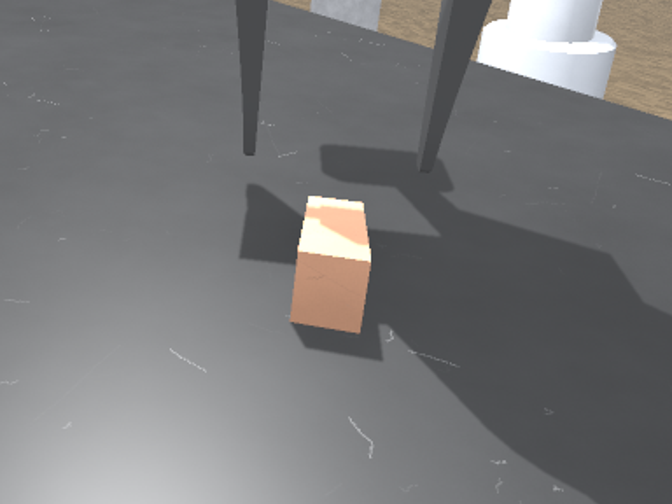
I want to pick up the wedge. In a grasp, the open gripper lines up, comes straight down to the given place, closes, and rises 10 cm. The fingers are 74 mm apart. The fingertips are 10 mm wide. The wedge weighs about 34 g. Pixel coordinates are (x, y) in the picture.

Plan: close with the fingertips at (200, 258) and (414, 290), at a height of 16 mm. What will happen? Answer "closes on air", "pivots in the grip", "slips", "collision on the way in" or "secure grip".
secure grip
